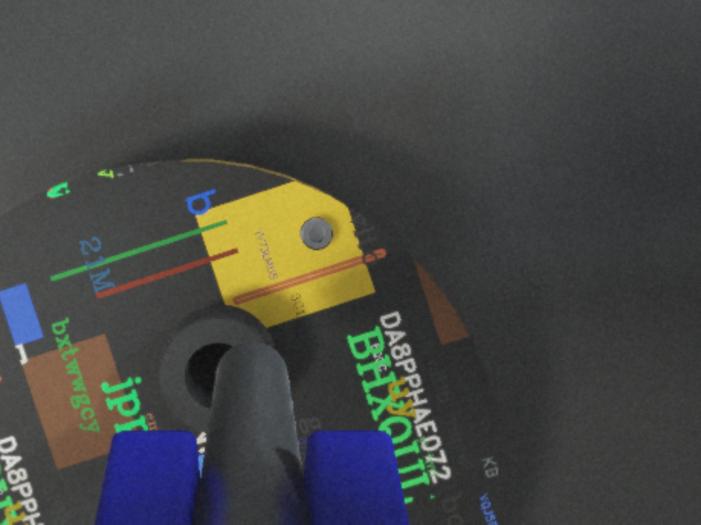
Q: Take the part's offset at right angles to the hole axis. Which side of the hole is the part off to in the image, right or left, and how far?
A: Right, 5.9 mm

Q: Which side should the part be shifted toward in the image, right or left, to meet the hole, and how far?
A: Left, 5.9 mm

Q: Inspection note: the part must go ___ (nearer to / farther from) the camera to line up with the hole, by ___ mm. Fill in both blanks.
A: Farther from, 4.9 mm

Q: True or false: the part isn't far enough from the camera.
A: True
